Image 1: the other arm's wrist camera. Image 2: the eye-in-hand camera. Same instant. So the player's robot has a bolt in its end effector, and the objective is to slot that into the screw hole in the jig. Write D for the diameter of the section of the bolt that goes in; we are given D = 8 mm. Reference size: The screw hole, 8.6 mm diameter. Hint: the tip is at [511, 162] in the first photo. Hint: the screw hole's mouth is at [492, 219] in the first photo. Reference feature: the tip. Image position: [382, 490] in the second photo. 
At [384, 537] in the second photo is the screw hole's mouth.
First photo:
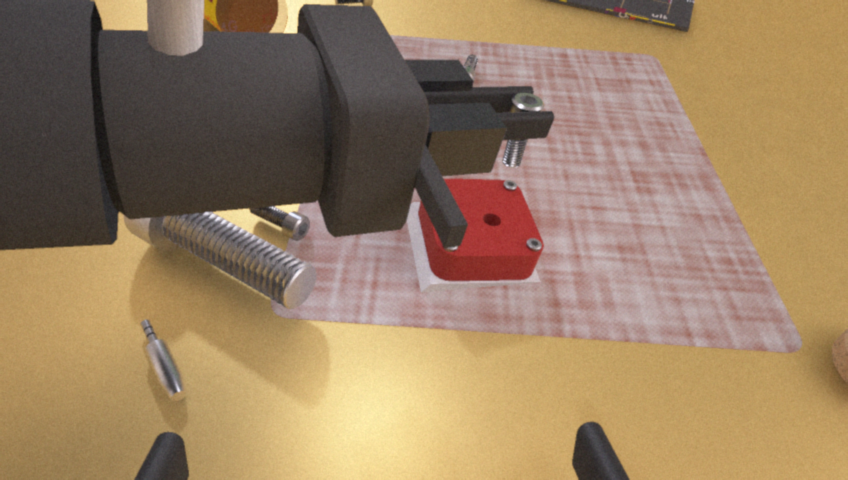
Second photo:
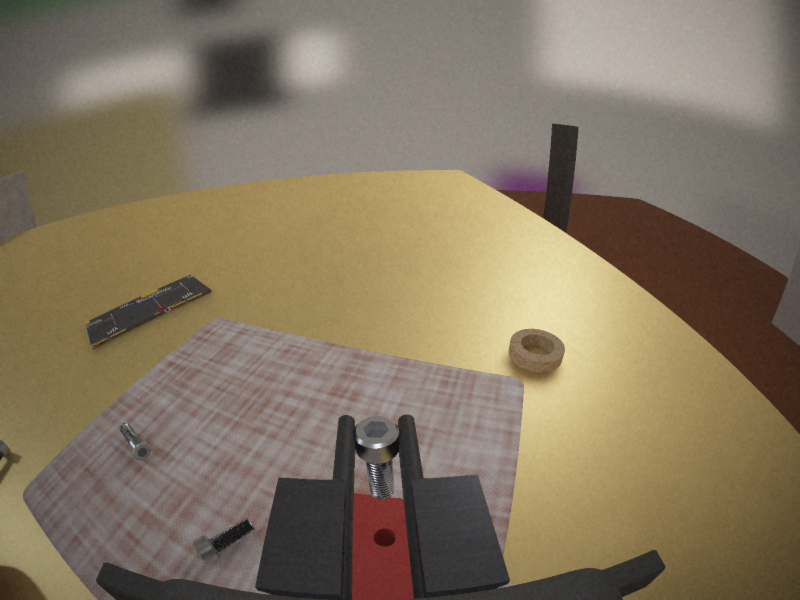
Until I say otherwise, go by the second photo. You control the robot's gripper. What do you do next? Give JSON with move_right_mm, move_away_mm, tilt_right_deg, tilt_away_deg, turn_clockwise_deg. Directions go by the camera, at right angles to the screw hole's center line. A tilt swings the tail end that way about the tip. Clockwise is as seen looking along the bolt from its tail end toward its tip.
{"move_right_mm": -0.1, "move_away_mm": 0.0, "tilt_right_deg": 2, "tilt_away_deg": 1, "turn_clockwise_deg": 0}
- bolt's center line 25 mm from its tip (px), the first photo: [526, 109]
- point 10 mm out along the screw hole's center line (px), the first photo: [497, 203]
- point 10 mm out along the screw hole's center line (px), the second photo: [384, 524]
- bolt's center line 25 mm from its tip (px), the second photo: [376, 439]
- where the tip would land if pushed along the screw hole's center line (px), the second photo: [385, 537]
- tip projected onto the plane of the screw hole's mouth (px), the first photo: [492, 219]
